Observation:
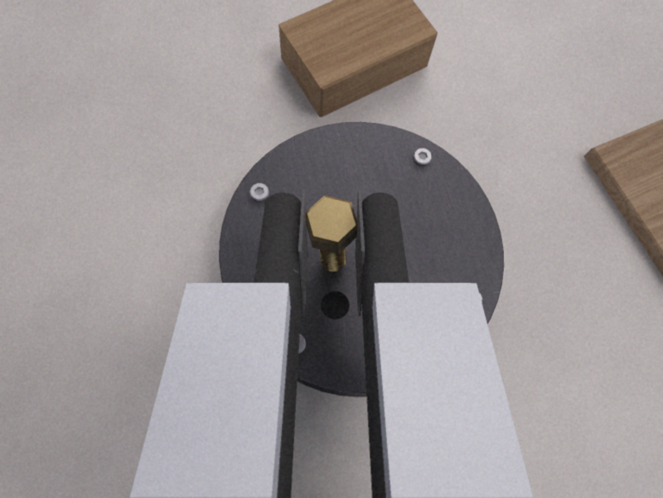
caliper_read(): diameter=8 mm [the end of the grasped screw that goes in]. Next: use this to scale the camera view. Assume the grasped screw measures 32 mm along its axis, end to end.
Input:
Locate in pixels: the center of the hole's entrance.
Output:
(335, 304)
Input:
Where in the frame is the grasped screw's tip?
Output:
(333, 259)
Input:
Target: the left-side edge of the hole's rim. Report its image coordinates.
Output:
(320, 302)
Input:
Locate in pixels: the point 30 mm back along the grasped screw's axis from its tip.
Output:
(331, 222)
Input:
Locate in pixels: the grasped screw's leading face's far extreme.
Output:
(335, 248)
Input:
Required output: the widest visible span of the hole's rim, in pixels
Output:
29 px
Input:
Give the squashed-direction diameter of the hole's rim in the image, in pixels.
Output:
28 px
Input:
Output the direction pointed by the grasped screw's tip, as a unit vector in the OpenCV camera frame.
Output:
[0.02, 0.33, 0.94]
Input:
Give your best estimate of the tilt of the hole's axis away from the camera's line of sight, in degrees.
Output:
13 deg
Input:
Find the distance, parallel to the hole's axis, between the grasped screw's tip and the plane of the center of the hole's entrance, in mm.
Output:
Hard to tell when looking along the axis: roughly 0 to 7 mm. A side view would settle it.
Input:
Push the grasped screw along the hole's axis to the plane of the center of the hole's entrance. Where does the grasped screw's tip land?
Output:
(333, 261)
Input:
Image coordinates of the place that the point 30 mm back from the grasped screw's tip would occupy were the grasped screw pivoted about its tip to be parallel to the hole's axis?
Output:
(337, 224)
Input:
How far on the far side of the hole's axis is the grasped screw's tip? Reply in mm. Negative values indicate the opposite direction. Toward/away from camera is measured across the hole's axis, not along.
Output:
14
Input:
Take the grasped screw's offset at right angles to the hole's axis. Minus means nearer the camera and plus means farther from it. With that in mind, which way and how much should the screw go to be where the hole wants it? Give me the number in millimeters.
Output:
-14 mm
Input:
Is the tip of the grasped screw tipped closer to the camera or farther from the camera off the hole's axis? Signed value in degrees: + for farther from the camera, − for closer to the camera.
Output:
0
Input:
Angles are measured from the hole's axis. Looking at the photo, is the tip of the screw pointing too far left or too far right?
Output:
It's pointing too far right.
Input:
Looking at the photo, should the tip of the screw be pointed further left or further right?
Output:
It should be pointed further left.
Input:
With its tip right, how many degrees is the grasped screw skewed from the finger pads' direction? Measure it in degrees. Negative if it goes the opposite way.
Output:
1
